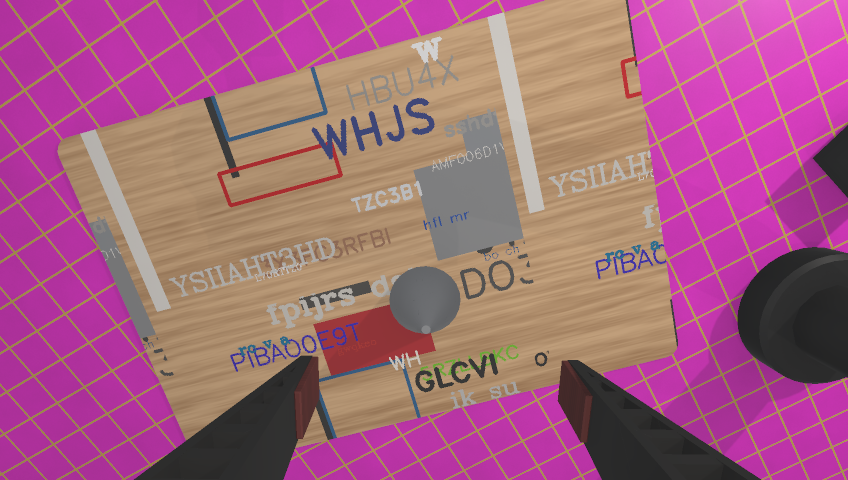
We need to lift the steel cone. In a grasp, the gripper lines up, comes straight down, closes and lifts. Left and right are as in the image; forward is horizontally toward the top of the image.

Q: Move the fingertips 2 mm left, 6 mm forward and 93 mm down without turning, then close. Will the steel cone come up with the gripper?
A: No.
